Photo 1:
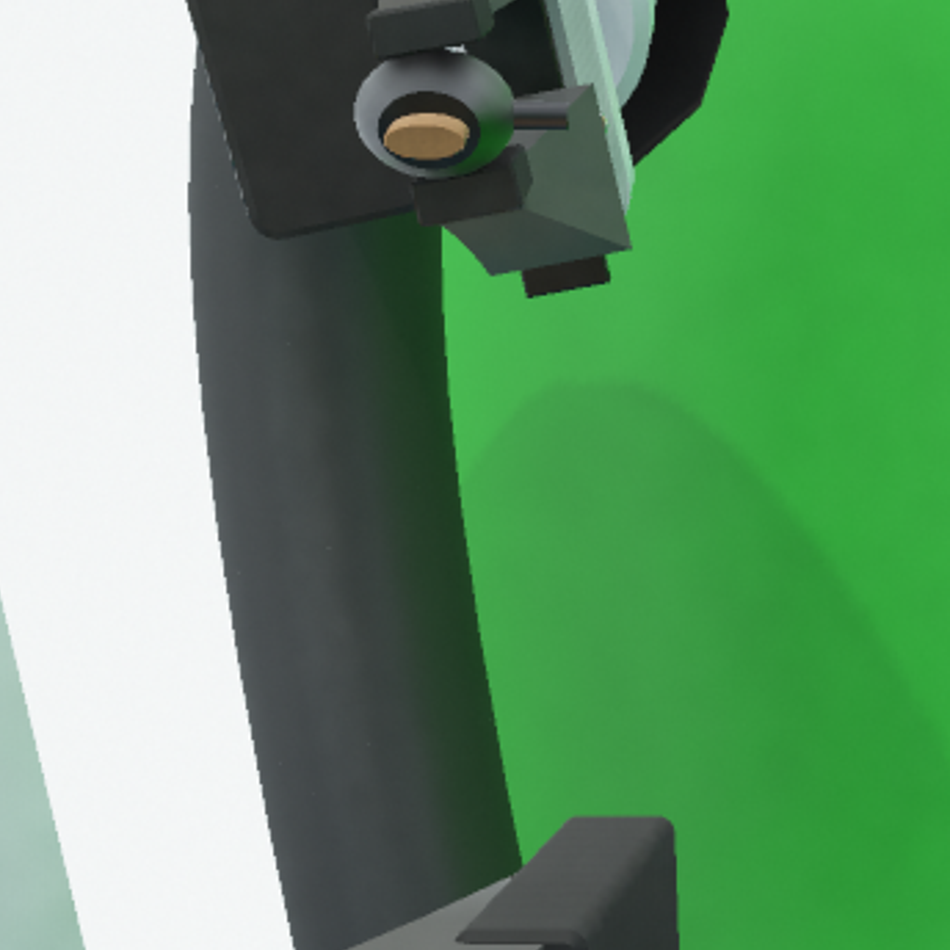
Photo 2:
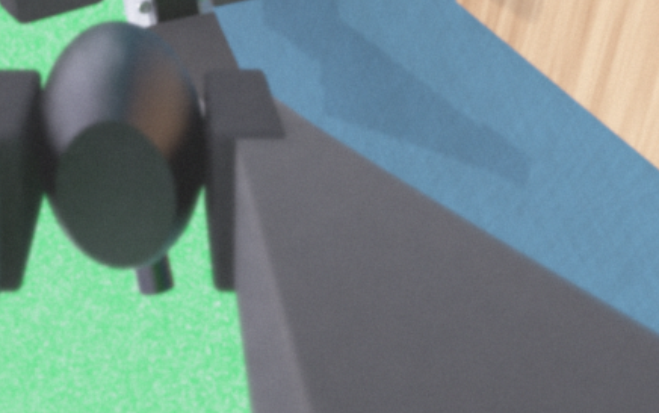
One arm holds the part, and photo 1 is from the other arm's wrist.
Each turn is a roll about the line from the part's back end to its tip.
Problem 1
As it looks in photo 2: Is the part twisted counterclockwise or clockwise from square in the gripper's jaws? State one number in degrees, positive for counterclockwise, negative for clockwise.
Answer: +11
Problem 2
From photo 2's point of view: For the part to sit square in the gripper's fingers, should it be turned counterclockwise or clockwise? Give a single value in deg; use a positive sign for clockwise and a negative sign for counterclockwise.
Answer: +11
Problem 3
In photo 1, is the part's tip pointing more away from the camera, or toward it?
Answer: Toward
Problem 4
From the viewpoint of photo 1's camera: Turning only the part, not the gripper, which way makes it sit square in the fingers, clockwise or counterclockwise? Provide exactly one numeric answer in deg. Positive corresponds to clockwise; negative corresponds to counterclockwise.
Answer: -11
